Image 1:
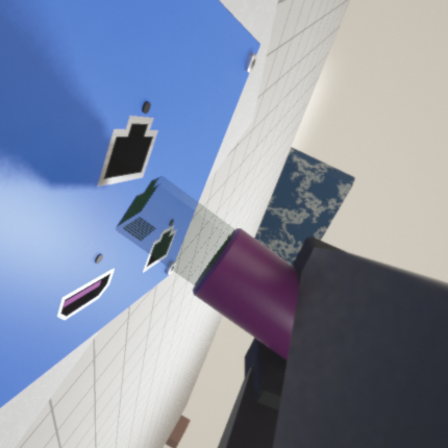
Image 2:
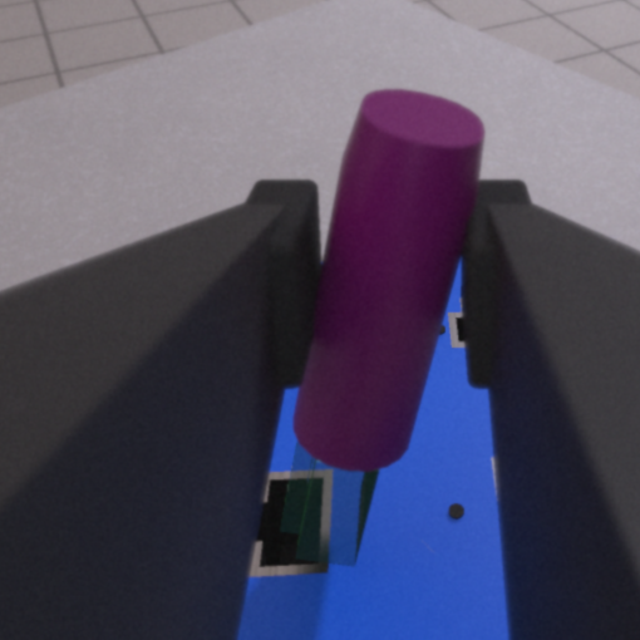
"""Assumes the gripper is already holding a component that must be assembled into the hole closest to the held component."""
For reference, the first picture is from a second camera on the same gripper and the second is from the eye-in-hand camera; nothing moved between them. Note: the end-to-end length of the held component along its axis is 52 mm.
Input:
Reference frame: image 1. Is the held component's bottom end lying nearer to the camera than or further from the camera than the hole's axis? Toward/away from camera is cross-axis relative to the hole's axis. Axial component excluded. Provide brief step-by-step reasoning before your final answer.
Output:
Image 1: tip at (139, 204), hole at (129, 156)
Image 2: tip at (329, 521), hole at (293, 520)
Let g be the gap along the axis, d the offset away from image 1's camera, and s the offset downward in image 1
s ≈ 6.4 mm
In image 1 it looks 4.3 mm out along the axis: 0.9 g + 0.44 d - 0.02 s = 4.3
In image 2 it looks 4.1 mm across the axis (right is positive): 0.52 d + 0.85 s = 4.1
Solving: g = 6.2 mm, d = -2.6 mm
Answer: Nearer
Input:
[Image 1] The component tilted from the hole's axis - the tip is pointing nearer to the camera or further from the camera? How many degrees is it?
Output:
Nearer, 12°
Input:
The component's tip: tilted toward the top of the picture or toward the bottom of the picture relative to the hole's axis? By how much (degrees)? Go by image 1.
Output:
Up, 9°
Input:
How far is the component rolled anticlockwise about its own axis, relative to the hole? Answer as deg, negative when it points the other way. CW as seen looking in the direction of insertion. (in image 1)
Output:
-3
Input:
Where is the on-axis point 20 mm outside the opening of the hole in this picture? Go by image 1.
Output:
(234, 208)
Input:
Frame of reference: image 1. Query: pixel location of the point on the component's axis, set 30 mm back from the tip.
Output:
(286, 310)
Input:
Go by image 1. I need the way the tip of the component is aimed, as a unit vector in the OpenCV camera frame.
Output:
[-0.80, -0.59, -0.12]
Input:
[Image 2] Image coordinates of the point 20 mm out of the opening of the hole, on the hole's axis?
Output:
(276, 414)
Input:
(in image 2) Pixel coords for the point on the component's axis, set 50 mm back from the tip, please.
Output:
(419, 133)
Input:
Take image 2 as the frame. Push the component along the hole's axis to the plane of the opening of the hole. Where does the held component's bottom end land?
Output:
(333, 552)
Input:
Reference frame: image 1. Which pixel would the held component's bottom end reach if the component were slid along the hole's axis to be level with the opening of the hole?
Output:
(105, 187)
